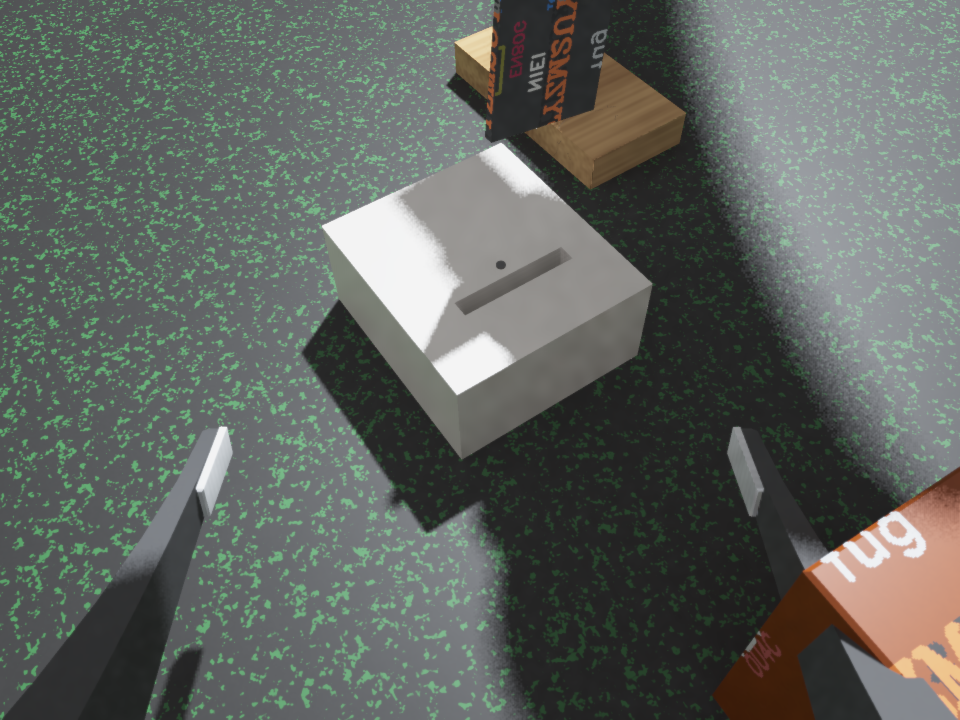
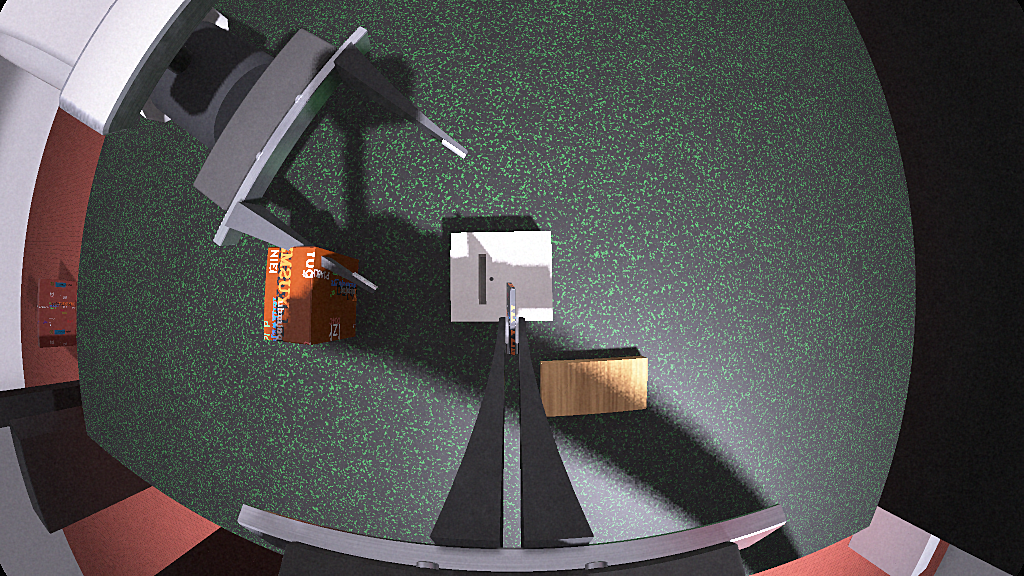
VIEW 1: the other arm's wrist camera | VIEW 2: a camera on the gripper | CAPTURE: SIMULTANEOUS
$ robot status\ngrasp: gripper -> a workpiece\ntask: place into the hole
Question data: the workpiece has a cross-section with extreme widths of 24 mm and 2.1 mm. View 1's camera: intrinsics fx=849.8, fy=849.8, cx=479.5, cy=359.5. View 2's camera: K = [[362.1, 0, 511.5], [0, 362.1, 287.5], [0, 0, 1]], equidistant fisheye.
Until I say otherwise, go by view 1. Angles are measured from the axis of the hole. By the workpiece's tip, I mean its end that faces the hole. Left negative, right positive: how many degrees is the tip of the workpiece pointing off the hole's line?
-4°
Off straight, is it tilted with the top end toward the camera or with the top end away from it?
Top away
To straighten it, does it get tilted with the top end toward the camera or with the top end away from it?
Top toward
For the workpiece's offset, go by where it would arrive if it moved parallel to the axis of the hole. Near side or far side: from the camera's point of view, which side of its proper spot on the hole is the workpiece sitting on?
Far side
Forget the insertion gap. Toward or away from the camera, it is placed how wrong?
Too far away from the camera
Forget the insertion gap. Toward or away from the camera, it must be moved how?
Toward the camera
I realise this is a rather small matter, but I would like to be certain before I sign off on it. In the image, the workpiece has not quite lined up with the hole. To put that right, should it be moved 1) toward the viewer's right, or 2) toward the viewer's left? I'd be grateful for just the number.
2
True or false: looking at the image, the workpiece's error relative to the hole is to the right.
True
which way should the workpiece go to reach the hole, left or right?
left
